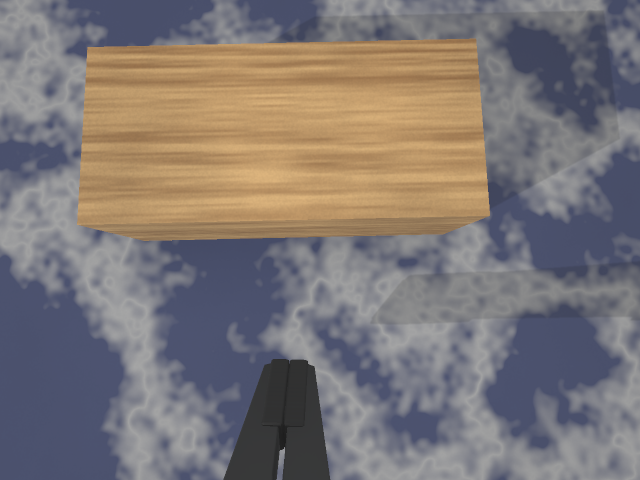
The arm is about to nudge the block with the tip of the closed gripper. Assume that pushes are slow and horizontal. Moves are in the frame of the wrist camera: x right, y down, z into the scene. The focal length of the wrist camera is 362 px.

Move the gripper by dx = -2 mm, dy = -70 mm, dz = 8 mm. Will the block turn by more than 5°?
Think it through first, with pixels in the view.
The push goes from [290, 372] to [287, 179].
In the view, it goes mostly up.
The center of mass is at [288, 152].
The push's line passes through the center of mass.
Pushing up, through the center of mass, slides it with almost no turn.
Answer: No.
